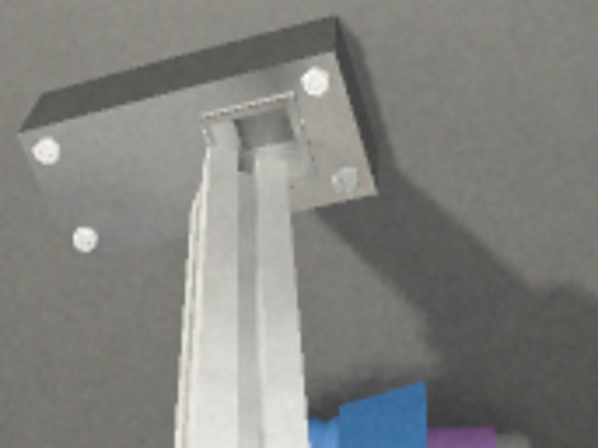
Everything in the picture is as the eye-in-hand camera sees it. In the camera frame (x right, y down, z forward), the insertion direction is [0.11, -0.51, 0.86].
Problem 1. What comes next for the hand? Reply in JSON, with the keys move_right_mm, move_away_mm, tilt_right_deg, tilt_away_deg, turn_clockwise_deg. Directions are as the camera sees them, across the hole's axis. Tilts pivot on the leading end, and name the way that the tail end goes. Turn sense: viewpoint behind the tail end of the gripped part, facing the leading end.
{"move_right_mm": 2.7, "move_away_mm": 5.2, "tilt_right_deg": -6, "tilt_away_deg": 3, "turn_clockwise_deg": -32}
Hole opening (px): (259, 150)
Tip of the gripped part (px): (238, 187)
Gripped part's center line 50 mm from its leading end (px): (238, 332)
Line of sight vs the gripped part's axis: 27 degrees
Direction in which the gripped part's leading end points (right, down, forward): [0.00, -0.48, 0.88]
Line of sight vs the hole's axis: 27 degrees
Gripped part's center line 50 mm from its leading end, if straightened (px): (203, 339)
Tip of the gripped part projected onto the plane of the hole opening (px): (251, 126)
